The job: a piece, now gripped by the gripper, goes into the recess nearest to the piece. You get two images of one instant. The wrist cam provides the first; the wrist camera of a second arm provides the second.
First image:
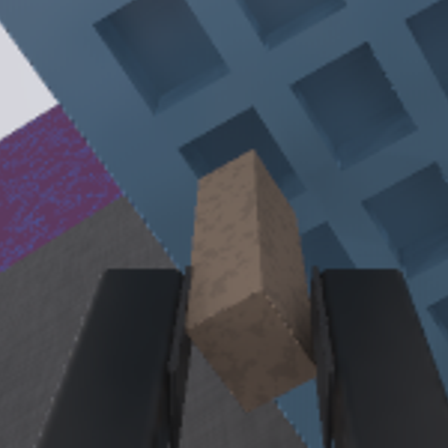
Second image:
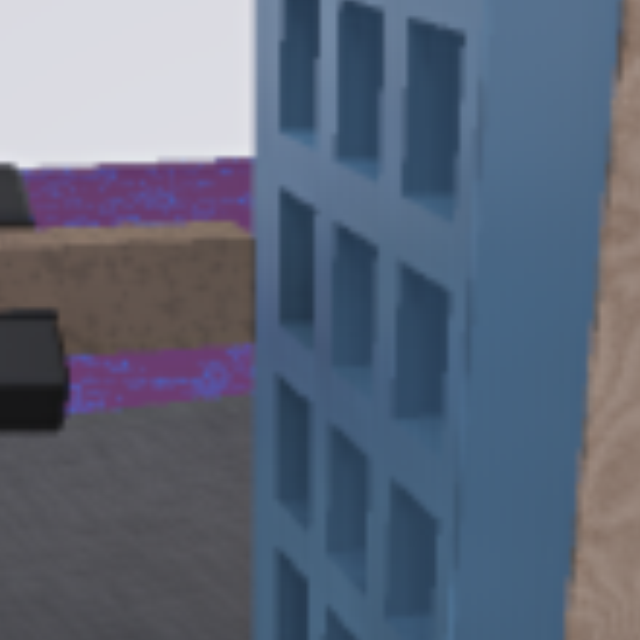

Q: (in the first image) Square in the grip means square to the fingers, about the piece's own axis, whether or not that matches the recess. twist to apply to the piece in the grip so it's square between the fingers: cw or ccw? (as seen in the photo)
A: cw
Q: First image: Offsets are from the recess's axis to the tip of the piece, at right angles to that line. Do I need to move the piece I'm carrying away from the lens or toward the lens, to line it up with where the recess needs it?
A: I need to move it toward the lens.
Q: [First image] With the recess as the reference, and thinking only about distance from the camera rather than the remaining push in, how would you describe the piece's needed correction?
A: Closer to the camera
